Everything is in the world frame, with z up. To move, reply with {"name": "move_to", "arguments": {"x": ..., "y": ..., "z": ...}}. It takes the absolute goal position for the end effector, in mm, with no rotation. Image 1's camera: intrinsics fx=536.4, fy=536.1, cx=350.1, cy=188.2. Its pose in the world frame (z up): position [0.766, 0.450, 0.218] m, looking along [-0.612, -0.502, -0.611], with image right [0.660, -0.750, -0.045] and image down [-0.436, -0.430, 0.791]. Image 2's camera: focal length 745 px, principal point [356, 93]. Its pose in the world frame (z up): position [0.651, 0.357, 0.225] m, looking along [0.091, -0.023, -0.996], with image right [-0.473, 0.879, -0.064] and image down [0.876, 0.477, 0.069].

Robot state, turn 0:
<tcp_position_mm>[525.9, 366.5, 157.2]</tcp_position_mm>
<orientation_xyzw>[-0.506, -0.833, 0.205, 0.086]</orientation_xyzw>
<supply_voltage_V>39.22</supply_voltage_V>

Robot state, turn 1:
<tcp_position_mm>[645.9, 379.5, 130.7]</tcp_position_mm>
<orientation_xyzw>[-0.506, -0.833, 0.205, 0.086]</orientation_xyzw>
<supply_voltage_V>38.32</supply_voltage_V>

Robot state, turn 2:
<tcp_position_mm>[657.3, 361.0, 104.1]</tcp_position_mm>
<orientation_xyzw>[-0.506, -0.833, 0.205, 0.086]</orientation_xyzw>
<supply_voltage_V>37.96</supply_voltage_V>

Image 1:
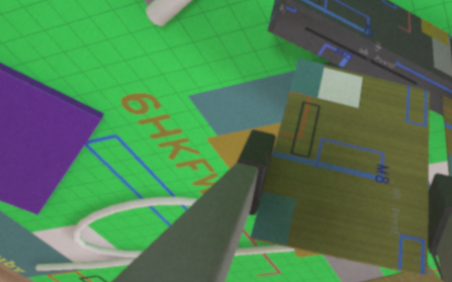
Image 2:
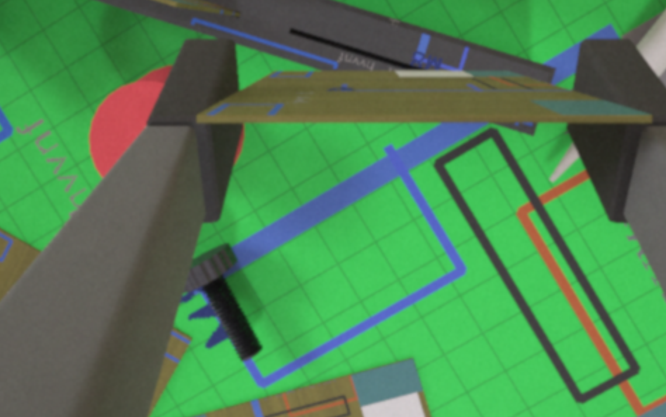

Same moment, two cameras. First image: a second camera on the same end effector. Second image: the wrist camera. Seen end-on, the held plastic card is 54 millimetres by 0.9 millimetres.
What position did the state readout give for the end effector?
[657.3, 361.0, 104.1]

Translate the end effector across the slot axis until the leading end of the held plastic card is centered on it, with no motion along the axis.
{"name": "move_to", "arguments": {"x": 655.4, "y": 360.2, "z": 104.1}}
